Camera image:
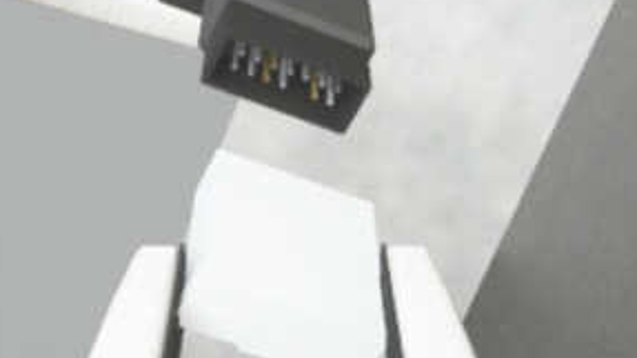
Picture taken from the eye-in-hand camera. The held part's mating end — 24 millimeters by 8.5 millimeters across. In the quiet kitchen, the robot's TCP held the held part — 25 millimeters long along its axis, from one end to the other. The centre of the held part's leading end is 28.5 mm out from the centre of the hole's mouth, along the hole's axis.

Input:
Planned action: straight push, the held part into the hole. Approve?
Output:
Yes. It's lined up and straight, so guide it straight in.
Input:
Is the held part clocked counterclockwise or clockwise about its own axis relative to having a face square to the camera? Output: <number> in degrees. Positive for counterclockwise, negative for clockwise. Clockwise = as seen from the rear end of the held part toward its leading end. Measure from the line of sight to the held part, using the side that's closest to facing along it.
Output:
-23
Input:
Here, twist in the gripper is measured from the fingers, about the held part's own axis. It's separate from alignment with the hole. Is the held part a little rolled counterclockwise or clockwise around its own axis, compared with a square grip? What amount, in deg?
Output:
clockwise, 24°
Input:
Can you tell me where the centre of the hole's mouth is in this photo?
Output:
[286, 83]
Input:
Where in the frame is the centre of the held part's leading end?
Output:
[284, 196]
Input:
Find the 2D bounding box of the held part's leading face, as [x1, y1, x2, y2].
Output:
[196, 147, 372, 242]
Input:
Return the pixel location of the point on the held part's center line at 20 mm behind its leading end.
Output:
[282, 301]
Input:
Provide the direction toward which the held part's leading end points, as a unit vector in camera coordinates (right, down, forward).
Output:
[0.01, -0.50, 0.87]
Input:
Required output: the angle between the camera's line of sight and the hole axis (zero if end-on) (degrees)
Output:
34°
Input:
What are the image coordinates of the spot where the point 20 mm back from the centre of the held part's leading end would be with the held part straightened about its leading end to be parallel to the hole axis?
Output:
[283, 301]
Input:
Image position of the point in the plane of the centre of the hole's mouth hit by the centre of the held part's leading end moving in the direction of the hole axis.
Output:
[285, 84]
